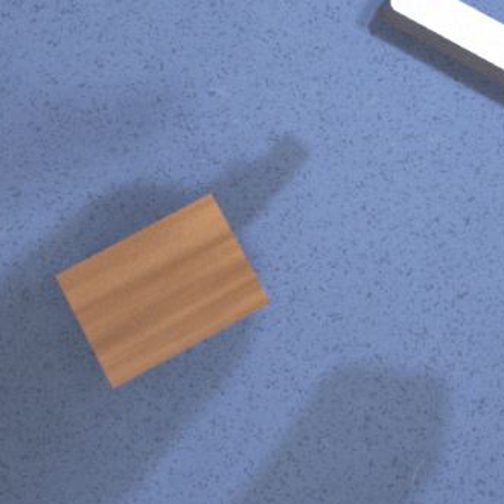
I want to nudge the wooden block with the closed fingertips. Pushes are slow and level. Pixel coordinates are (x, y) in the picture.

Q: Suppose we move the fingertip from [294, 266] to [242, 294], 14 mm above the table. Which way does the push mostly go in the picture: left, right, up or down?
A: left

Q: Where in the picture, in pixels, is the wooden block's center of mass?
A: [164, 287]

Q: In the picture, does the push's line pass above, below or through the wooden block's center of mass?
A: Below it

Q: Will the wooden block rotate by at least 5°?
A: Yes.
